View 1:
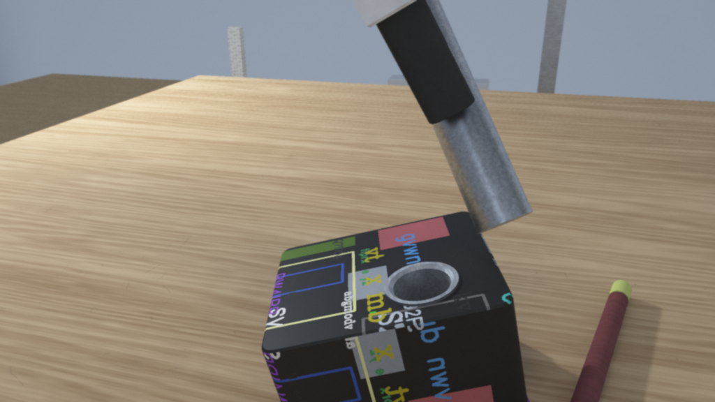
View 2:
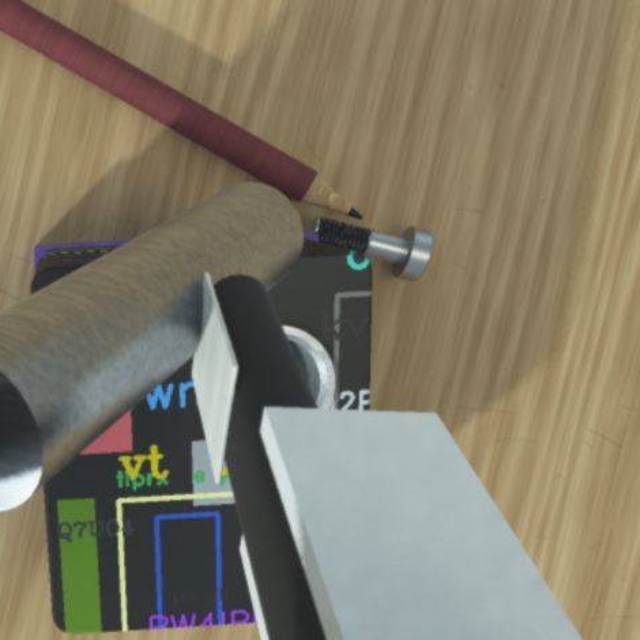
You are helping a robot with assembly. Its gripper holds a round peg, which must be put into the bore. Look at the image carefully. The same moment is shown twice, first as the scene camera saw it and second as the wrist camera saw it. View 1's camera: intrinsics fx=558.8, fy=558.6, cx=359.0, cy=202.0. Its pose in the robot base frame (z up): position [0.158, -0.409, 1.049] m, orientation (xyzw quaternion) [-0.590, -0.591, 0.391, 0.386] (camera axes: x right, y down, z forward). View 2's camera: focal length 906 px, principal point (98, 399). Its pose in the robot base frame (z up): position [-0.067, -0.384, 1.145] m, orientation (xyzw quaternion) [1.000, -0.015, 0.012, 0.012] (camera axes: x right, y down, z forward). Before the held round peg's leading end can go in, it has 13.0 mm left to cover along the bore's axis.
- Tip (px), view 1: (505, 222)
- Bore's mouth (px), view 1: (421, 281)
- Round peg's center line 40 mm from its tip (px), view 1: (463, 127)
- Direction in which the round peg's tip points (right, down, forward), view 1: [0.36, 0.92, -0.17]
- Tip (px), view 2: (251, 235)
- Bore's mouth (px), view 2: (274, 386)
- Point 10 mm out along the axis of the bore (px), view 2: (284, 396)
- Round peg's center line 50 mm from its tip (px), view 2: (141, 311)
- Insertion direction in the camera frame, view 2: [-0.04, -0.24, 0.97]
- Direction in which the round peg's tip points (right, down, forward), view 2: [0.49, -0.39, 0.78]
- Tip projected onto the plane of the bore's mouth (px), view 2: (240, 231)
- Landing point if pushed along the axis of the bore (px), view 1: (509, 252)
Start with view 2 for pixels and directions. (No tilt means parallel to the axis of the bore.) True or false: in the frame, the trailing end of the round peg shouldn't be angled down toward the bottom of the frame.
True
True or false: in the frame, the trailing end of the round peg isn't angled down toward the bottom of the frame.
False
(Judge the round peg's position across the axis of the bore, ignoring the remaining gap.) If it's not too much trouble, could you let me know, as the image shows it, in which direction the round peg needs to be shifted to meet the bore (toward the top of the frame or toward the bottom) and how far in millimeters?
Toward the bottom of the frame, 35 mm
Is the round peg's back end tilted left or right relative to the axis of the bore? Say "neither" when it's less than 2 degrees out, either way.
Left
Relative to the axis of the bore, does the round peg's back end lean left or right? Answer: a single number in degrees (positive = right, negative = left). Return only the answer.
-31
